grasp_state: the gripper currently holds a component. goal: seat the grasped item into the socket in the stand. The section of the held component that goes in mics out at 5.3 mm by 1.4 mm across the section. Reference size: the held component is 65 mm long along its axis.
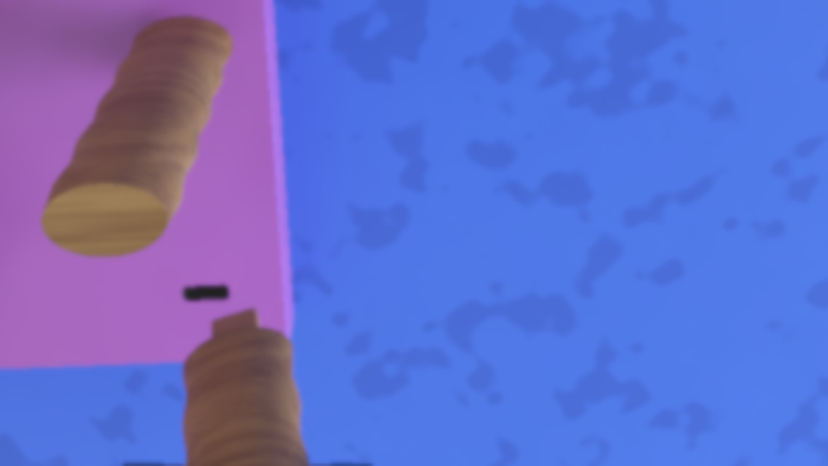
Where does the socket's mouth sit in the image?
(206, 293)

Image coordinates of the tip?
(234, 318)

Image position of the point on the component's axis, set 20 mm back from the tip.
(240, 403)

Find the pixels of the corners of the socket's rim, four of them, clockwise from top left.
(181, 286), (229, 283), (230, 299), (183, 301)

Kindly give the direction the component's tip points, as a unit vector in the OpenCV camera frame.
[0.03, -0.52, 0.85]

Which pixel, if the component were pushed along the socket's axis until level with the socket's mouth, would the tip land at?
(251, 240)

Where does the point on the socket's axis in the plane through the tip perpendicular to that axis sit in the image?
(184, 375)

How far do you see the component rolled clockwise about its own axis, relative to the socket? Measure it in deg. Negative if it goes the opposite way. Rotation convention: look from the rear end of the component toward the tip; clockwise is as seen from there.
-13

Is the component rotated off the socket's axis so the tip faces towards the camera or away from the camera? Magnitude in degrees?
2° away

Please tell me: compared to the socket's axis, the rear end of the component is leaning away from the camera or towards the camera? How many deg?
2° towards

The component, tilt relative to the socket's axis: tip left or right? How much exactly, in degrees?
7° left

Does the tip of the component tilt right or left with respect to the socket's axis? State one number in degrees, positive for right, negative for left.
-7

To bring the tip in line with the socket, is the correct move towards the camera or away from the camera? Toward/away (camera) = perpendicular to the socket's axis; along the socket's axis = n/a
Away

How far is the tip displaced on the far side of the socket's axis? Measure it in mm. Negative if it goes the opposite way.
-8.2

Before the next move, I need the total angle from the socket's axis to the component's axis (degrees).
7
